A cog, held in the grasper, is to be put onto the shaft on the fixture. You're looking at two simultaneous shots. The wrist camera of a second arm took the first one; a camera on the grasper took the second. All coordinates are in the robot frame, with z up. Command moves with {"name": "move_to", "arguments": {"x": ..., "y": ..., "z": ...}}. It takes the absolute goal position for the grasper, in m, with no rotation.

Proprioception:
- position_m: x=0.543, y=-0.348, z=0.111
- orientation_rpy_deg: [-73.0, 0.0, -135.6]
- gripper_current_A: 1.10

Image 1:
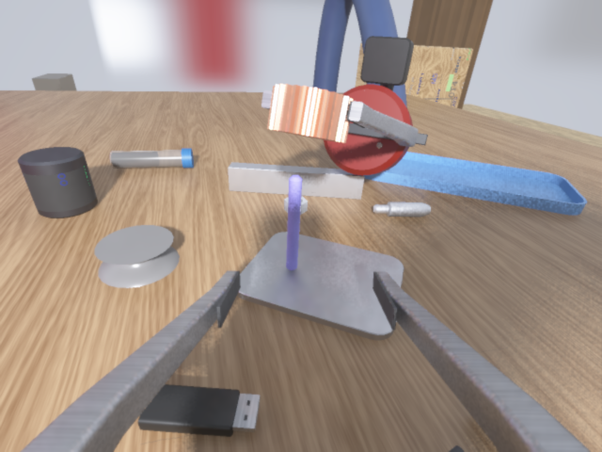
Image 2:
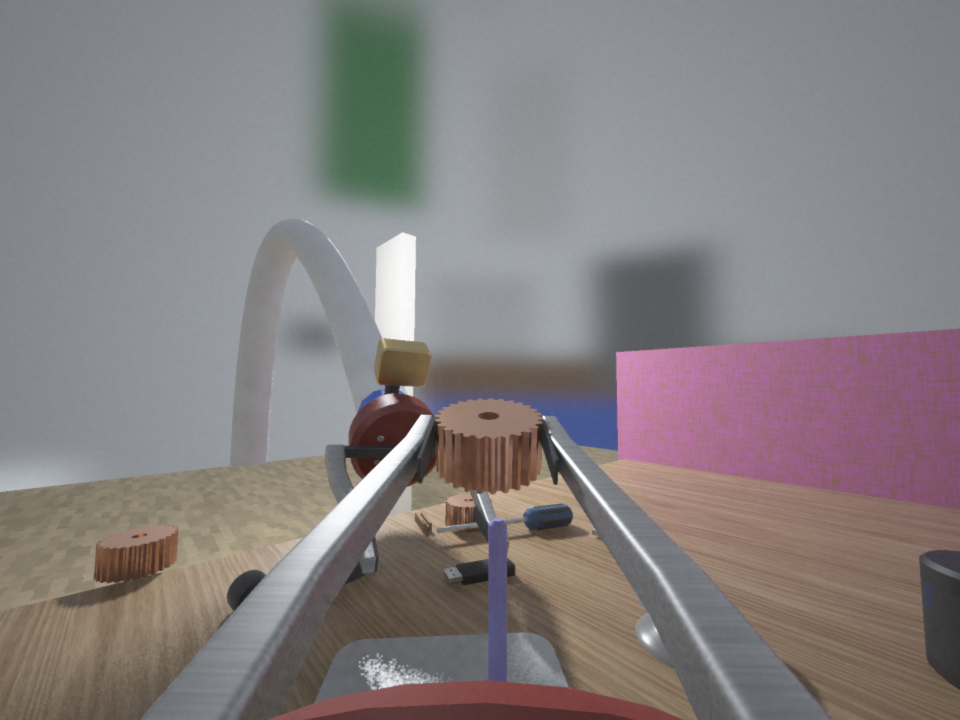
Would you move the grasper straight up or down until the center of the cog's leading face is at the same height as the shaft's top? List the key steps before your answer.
Now at x=0.543, y=-0.348, z=0.111
Move by x=0.000, y=0.000, z=-0.023
x: 0.543 + 0.000 = 0.543
y: -0.348 + 0.000 = -0.348
z: 0.111 - 0.023 = 0.088
=> {"name": "move_to", "arguments": {"x": 0.543, "y": -0.348, "z": 0.088}}
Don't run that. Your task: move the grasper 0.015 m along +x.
{"name": "move_to", "arguments": {"x": 0.558, "y": -0.348, "z": 0.111}}
